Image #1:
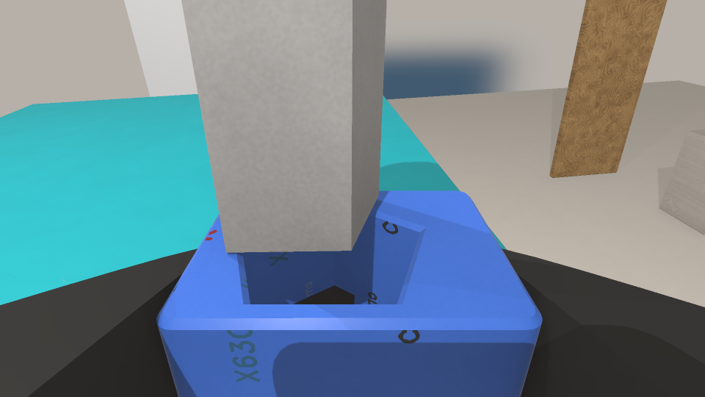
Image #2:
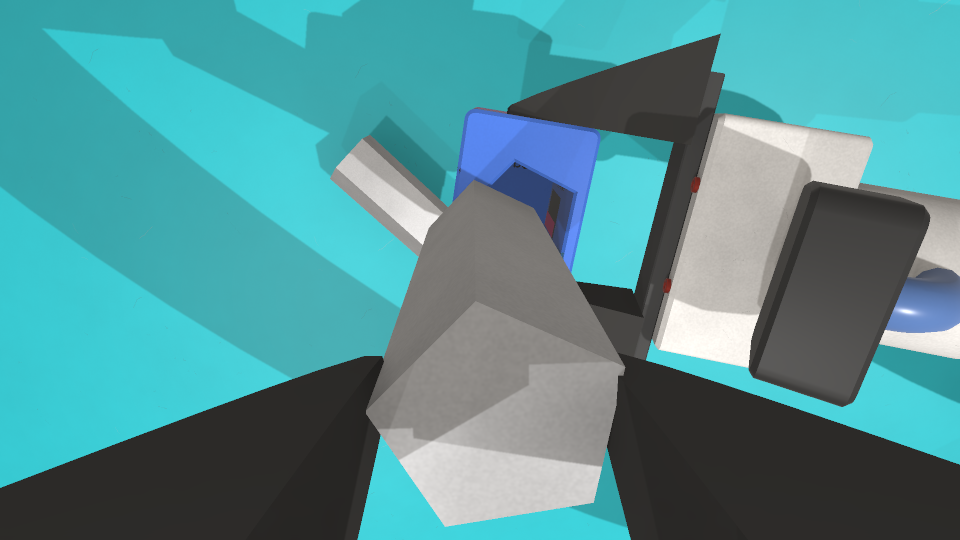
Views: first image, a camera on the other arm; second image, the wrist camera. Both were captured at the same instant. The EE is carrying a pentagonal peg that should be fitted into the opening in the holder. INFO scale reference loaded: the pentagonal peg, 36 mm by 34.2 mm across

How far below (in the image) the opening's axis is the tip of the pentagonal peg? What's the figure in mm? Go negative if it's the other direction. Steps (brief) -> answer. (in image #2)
Leading end at [484, 234], opening at [522, 218]
Gap along the axis ≈ 0.9 mm
Pushed straight in, it lands at [484, 234]
Its miss has a component of 15.3 px down in the image
Scale that way ≈ 2.88 px/mm
Offset = 15.3 / 2.88 = 5.3 mm
Answer: 5.3

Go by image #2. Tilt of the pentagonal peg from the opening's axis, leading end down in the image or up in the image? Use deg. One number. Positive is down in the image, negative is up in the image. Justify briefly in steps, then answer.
Leading end at [484, 234]
50 mm back along its center line: [488, 280]
If it were straight, that would be at [483, 280]
The difference has a component of 0.3 px down in the image
At about 3.76 px/mm, that's 0.3 / 3.76 = 0.1 mm
Its back end leans asin(0.1 / 50) = 0° that way
Answer: 0

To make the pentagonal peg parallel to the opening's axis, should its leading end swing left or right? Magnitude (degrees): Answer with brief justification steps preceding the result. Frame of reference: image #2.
Leading end at [484, 234]
50 mm back along its center line: [488, 280]
If it were straight, that would be at [483, 280]
The difference has a component of 4.6 px right
At about 3.96 px/mm, that's 4.6 / 3.96 = 1.2 mm
Its back end leans asin(1.2 / 50) = 1° that way, so its leading end points left
Answer: 1 deg right

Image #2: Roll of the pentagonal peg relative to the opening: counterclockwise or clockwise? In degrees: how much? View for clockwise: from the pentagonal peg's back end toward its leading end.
2 deg counterclockwise
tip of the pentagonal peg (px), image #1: [296, 209]
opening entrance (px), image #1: [328, 244]
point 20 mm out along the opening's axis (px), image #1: [325, 141]
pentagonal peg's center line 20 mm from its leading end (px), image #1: [290, 116]
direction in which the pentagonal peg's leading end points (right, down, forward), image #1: [-0.01, 0.88, 0.48]
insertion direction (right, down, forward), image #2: [0.01, -0.30, 0.95]
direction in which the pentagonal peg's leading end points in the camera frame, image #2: [-0.01, -0.30, 0.95]
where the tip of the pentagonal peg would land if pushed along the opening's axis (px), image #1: [296, 213]
